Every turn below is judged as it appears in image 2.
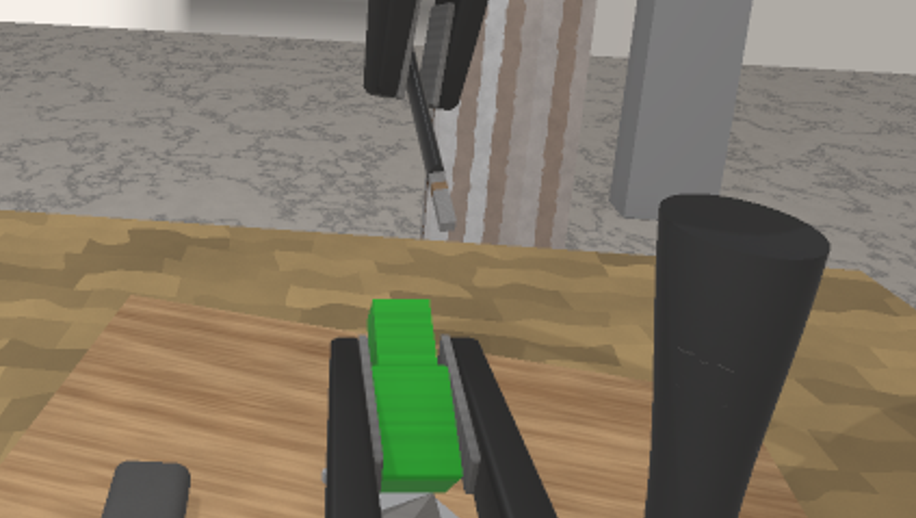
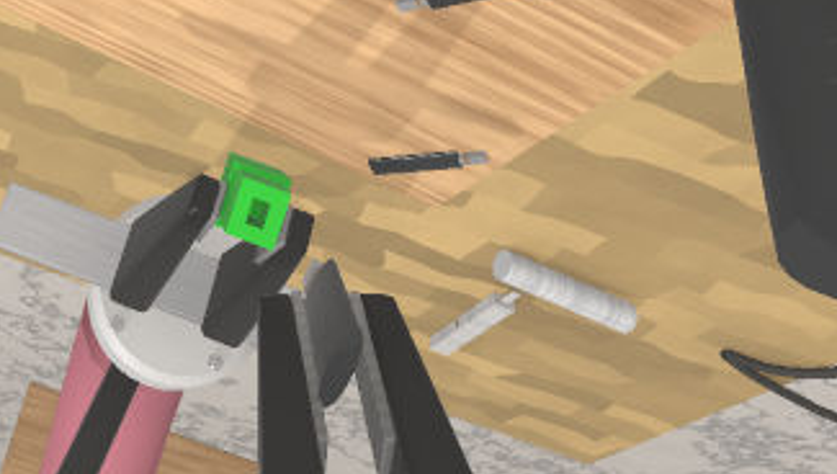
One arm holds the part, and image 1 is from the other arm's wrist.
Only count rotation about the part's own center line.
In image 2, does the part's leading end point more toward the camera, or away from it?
Away

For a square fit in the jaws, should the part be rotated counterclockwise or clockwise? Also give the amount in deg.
28 degrees counterclockwise

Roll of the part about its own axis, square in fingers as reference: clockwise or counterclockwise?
Clockwise
